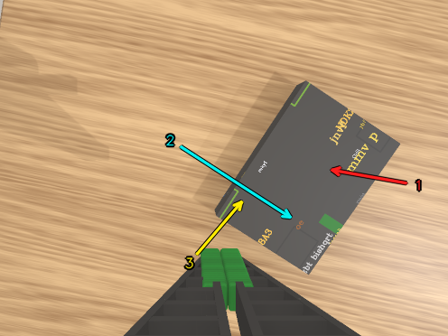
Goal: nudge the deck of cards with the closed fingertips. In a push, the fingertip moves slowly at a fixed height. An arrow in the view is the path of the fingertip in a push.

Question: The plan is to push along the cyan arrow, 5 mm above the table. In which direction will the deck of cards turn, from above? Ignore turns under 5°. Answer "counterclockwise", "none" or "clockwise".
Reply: counterclockwise
